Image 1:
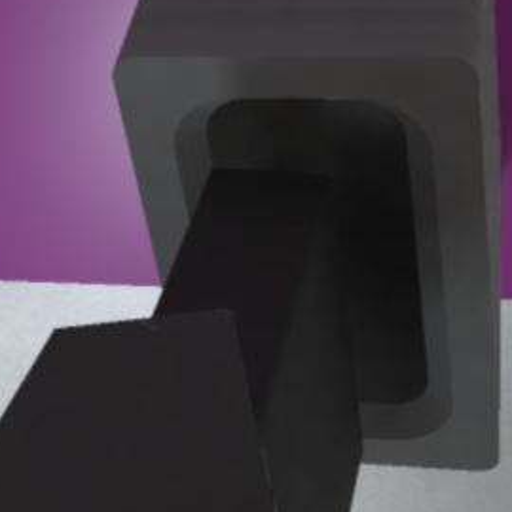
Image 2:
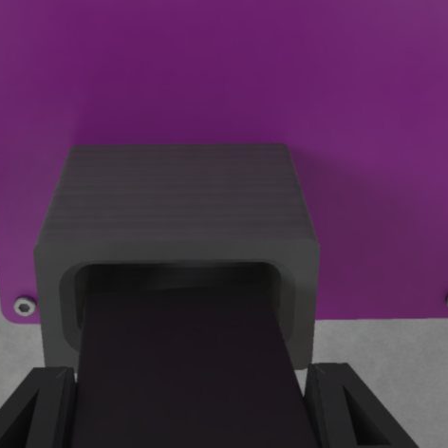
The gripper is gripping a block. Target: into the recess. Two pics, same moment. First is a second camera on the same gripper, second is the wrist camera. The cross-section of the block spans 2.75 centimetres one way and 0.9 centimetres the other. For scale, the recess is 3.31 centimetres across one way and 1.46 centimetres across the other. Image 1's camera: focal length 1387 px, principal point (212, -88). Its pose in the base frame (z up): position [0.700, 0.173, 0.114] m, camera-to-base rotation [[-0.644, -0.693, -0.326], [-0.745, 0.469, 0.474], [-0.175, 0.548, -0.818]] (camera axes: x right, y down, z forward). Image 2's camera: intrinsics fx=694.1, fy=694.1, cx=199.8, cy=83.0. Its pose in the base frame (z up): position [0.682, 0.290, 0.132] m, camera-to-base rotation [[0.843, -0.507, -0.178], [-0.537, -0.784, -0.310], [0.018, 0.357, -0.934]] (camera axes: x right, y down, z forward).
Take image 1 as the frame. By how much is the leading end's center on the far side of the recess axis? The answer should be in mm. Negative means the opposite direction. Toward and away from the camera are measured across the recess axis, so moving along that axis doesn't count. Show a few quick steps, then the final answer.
Image 1: leading end at (291, 311), recess at (320, 282)
Image 2: leading end at (176, 311), recess at (178, 309)
Let g be the gap along the axis, d the offset away from image 1's camera, and s the offset to the right in image 1
s ≈ -1.8 mm
In image 1 it looks 2.5 mm out along the axis: 0.75 g + 0.66 d + 0.01 s = 2.5
In image 2 it looks -0.2 mm across the axis (right is positive): -0.98 d - 0.18 s = -0.2
Solving: g = 2.9 mm, d = 0.5 mm
Answer: 0.5
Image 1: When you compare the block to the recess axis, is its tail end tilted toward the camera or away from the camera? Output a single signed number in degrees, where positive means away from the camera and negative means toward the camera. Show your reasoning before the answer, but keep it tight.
Leading end at (291, 311)
10 mm back along its center line: (261, 416)
If it were straight, that would be at (273, 425)
The difference has a component of 5.7 px toward the camera
At about 9.04 px/mm, that's 5.7 / 9.04 = 0.6 mm
Its tail end leans asin(0.6 / 10) = 3° that way, so its leading end points away from the camera
Answer: -3
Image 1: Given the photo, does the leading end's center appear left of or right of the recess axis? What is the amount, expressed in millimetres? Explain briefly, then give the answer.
Leading end at (291, 311), recess at (320, 282)
Gap along the axis ≈ 2.9 mm
Pushed straight in, it lands at (296, 282)
Its miss has a component of 23.3 px left
Scale that way ≈ 13.19 px/mm
Offset = 23.3 / 13.19 = 1.8 mm
Answer: left, 1.8 mm
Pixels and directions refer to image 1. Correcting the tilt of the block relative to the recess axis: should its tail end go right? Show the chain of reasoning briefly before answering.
Leading end at (291, 311)
10 mm back along its center line: (261, 416)
If it were straight, that would be at (273, 425)
The difference has a component of 13.0 px left
At about 14.61 px/mm, that's 13.0 / 14.61 = 0.9 mm
Its tail end leans asin(0.9 / 10) = 5° that way, so its leading end points right
Answer: yes
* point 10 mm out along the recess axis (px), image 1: (304, 391)
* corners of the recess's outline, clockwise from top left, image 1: (194, 116), (400, 118), (430, 426), (254, 416)
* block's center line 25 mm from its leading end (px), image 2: (190, 436)
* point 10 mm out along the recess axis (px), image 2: (177, 354)
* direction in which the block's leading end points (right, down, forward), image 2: [-0.10, -0.29, 0.95]
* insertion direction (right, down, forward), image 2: [-0.02, -0.36, 0.93]
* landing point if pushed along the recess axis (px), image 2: (177, 299)
